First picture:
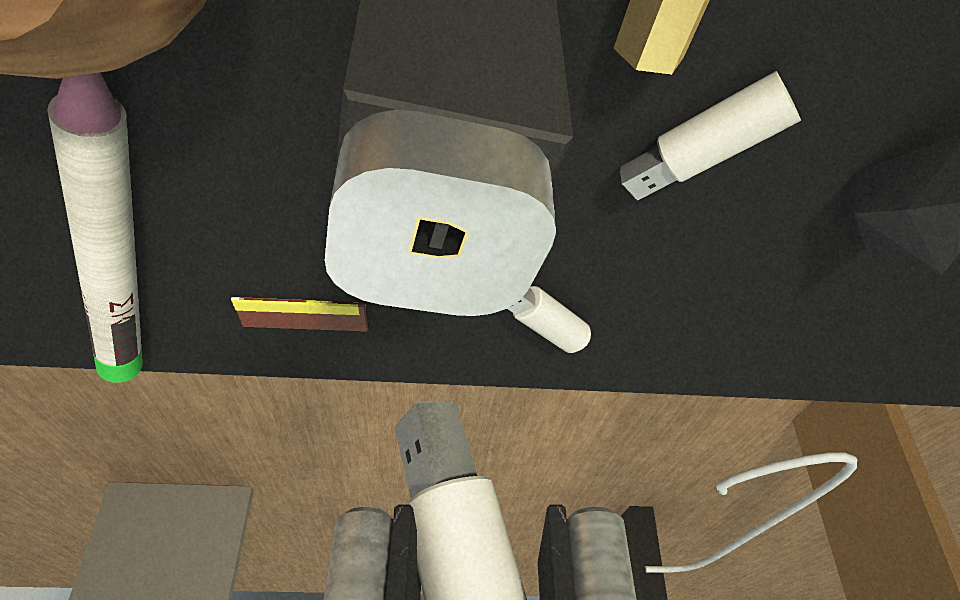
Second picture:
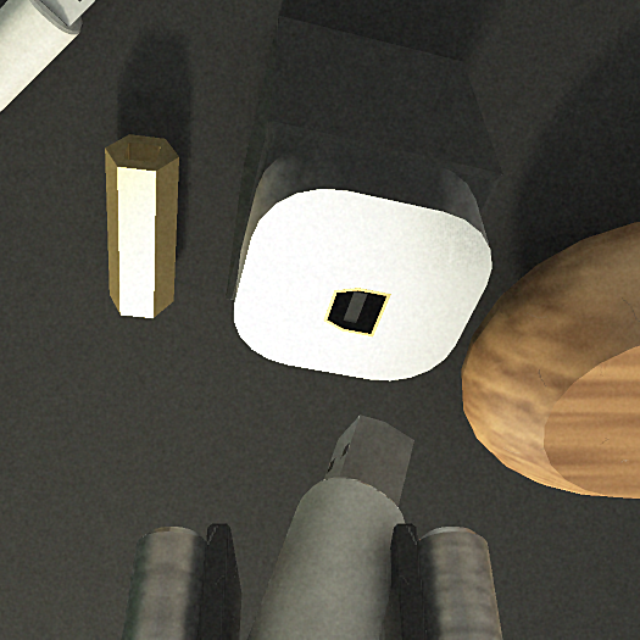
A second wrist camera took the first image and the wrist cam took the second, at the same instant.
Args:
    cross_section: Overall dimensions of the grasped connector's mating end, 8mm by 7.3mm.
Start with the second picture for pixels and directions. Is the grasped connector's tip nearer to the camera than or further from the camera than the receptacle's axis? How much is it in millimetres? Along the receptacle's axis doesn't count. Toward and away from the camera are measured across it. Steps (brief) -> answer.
The second picture: tip at (373, 440), receptacle at (355, 310)
The first picture: tip at (426, 412), receptacle at (438, 239)
Let g be the gap along the axis, d the offset away from the second picture's camera, and s the offset to the right in the second picture
s ≈ 1.3 mm
In the second picture it looks 16.5 mm out along the axis: 0.67 g + 0.74 d - 0.01 s = 16.5
In the first picture it looks 25.3 mm out along the axis: 0.76 g - 0.64 d + 0.11 s = 25.3
Solving: g = 29.4 mm, d = -4.3 mm
Final answer: 4.3 mm nearer
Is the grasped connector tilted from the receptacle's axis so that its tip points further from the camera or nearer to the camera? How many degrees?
7° further
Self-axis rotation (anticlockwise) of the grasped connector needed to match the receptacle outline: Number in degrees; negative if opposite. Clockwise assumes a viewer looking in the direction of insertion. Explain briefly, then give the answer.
Across its tip, its midline runs from (349, 425) to (397, 455)
Matched to the receptacle, that would run from (346, 429) to (400, 451)
So it's rolled about 13° clockwise
Final answer: +13
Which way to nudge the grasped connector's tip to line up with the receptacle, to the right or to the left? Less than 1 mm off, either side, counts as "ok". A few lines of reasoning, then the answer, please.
Tip at (373, 440), receptacle at (355, 310)
Gap along the axis ≈ 29.4 mm
Pushed straight in, it lands at (362, 290)
Its miss has a component of 8.2 px to the right
Scale that way ≈ 6.34 px/mm
Offset = 8.2 / 6.34 = 1.3 mm
Final answer: Left
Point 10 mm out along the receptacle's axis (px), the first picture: (436, 288)
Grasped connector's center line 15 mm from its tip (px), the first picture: (452, 513)
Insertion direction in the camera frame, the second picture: [0.00, -0.63, 0.77]
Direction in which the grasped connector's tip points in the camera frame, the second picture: [0.28, -0.53, 0.80]
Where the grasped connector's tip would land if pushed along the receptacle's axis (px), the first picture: (434, 256)
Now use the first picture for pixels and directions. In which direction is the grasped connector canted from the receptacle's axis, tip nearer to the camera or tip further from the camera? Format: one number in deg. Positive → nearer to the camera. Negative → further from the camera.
+4
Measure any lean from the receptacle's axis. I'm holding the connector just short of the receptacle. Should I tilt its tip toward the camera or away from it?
Away from the camera.
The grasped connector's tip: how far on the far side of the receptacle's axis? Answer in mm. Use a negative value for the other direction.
+4.4
